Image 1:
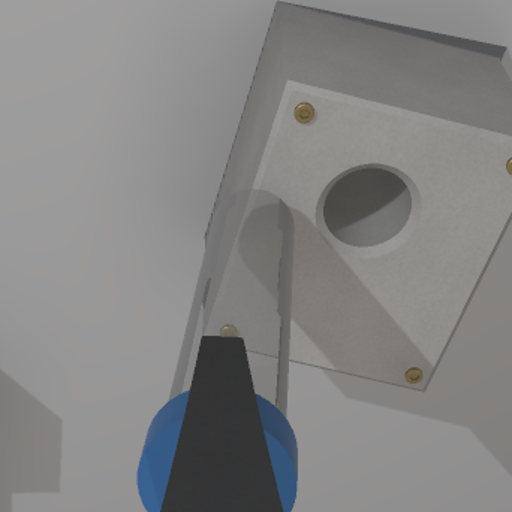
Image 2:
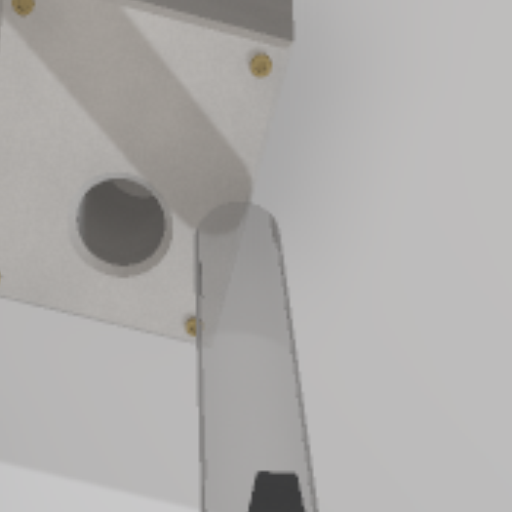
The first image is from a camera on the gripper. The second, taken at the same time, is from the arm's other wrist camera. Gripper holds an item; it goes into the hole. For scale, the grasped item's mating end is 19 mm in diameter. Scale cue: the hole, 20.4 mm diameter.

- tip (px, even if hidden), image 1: x=252, y=228
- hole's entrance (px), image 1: x=368, y=212
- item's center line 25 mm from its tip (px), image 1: x=247, y=267
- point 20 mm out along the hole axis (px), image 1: x=377, y=254
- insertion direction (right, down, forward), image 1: [0.07, -0.61, 0.79]
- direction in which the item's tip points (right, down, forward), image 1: [0.15, -0.49, 0.86]
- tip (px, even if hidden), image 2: x=237, y=239
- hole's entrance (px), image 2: x=119, y=226
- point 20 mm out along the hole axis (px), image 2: x=108, y=260
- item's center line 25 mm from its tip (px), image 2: x=242, y=302
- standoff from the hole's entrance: 8.2 mm
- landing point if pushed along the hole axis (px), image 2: x=238, y=225
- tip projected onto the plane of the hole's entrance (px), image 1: x=252, y=211
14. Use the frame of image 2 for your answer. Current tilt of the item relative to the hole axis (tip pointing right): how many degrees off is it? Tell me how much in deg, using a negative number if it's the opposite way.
-6
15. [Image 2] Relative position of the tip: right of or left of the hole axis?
right
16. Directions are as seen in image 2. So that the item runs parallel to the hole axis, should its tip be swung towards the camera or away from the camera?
away
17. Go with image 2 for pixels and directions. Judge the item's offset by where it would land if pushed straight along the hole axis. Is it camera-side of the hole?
Yes.
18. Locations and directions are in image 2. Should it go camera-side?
No.
